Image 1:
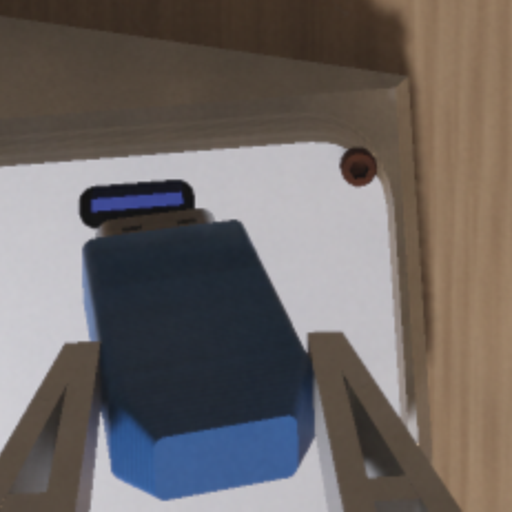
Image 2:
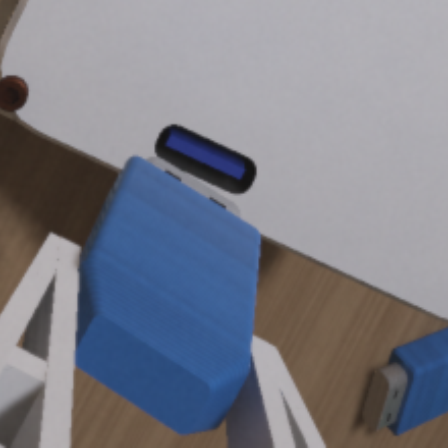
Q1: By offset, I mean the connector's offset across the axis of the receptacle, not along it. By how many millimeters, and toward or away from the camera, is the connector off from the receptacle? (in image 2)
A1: 0.6 mm toward the camera.

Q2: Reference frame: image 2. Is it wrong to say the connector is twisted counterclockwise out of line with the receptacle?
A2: Yes

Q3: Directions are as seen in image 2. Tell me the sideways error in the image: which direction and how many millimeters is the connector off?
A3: Left, 3.7 mm

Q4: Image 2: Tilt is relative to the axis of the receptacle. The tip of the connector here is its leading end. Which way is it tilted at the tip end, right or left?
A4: right

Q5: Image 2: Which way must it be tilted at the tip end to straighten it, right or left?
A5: left

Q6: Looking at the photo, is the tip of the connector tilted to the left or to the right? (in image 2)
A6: To the right.

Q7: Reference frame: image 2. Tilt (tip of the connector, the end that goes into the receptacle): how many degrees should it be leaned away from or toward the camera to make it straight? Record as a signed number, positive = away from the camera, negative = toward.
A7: -6°

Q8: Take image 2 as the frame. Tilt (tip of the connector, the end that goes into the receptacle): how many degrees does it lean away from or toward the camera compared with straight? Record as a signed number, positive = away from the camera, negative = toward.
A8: 6°
